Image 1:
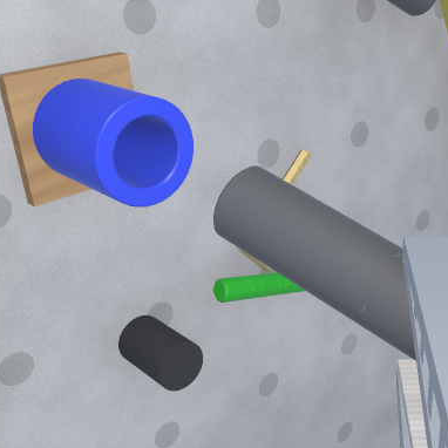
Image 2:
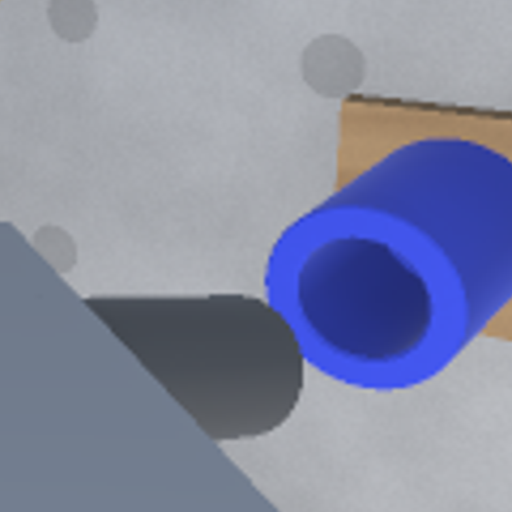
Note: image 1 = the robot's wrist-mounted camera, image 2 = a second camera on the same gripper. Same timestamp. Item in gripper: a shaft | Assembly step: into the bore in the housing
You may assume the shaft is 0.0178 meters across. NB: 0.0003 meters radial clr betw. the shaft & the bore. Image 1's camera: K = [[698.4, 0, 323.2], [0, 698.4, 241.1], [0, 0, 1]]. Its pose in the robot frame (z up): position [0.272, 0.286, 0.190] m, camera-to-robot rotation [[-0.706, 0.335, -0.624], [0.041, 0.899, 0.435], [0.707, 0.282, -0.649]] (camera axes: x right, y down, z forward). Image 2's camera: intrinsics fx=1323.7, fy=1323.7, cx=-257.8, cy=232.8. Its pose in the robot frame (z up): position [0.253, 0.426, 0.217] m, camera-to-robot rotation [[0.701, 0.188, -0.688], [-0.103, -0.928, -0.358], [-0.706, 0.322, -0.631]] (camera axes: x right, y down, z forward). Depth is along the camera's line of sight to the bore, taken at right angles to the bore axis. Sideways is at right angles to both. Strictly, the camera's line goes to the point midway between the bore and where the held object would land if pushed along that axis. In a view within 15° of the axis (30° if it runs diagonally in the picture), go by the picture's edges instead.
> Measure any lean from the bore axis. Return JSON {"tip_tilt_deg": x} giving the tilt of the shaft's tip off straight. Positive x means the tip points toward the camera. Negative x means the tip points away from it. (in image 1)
{"tip_tilt_deg": 19}
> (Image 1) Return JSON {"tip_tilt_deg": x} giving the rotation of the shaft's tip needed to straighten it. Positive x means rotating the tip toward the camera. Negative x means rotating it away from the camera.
{"tip_tilt_deg": -19}
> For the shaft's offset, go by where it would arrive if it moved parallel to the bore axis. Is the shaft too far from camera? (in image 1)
Yes
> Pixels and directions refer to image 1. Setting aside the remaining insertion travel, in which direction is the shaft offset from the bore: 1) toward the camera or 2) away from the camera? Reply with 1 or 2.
2
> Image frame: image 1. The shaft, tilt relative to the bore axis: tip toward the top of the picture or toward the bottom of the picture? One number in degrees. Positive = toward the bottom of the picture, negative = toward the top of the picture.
-9
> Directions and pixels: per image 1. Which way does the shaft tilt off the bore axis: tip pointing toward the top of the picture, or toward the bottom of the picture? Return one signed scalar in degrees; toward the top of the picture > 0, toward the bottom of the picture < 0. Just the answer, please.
9
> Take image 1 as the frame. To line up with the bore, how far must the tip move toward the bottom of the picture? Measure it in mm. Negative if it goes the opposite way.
-2.9
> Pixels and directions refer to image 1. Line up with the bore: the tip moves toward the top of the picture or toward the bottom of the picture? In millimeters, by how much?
up, 2.9 mm
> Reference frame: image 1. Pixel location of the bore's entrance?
(148, 153)
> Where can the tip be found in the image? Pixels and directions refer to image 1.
(238, 200)
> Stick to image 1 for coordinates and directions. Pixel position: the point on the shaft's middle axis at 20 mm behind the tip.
(309, 243)
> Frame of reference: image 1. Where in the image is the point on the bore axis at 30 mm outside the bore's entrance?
(221, 180)
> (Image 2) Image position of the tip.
(242, 365)
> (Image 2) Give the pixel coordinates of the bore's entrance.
(359, 299)
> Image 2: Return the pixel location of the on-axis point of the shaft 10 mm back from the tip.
(192, 369)
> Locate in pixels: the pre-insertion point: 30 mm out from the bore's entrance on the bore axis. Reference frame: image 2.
(263, 382)
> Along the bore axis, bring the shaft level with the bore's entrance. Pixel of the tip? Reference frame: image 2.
(355, 272)
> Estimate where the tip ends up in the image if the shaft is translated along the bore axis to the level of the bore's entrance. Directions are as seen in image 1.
(153, 167)
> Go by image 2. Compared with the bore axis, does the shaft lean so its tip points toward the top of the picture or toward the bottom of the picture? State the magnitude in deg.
down, 19°
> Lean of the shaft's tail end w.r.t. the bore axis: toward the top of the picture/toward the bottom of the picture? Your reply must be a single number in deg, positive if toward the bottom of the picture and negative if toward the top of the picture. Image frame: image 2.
-19
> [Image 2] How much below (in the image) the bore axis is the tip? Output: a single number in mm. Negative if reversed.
-3.2
